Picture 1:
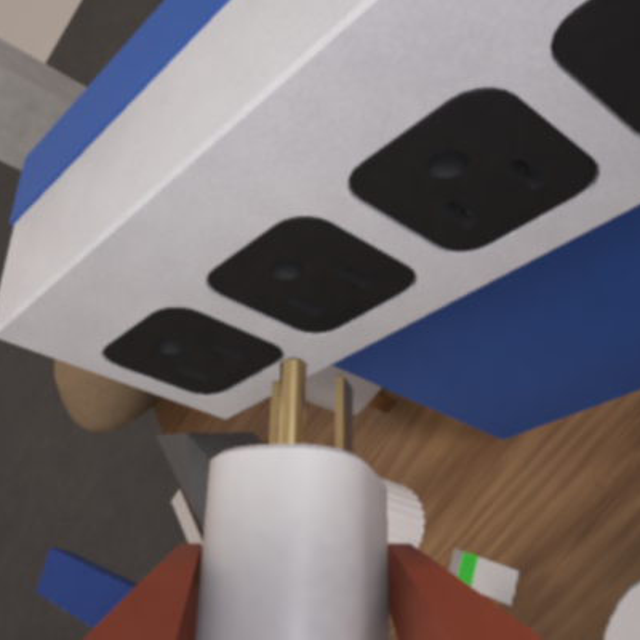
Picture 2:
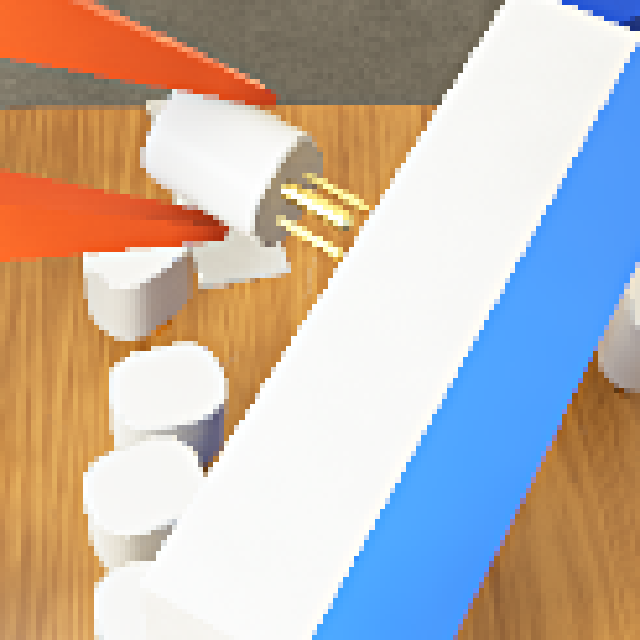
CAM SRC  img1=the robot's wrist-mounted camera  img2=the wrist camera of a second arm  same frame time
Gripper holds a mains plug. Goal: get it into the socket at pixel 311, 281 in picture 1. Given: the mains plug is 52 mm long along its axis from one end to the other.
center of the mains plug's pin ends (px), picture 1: (303, 373)
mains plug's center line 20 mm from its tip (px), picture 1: (300, 480)
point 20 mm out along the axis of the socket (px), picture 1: (315, 380)
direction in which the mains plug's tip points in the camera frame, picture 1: [0.06, -0.87, 0.49]
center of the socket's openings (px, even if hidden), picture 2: (380, 263)
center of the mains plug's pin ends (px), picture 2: (353, 230)
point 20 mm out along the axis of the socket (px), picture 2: (302, 227)
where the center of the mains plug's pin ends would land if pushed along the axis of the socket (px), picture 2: (396, 249)
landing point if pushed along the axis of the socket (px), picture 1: (302, 322)

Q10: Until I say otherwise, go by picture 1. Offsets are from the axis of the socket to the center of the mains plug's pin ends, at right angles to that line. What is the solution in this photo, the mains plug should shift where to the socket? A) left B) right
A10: B

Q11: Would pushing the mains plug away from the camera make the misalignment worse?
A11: Yes

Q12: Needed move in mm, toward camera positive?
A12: 14 mm

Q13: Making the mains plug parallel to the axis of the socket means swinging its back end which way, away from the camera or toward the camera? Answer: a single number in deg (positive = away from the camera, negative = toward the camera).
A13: -6.2

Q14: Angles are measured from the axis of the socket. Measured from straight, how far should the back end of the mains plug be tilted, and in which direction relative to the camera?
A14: 6.2°, toward the camera

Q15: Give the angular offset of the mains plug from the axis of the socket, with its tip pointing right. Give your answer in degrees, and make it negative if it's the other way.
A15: 3.5

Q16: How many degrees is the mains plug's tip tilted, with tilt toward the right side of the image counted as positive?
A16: 3.5°

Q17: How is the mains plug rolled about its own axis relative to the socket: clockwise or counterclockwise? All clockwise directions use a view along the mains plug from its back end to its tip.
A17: clockwise

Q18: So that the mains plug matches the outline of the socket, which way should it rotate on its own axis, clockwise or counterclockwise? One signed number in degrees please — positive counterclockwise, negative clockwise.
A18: 28.7
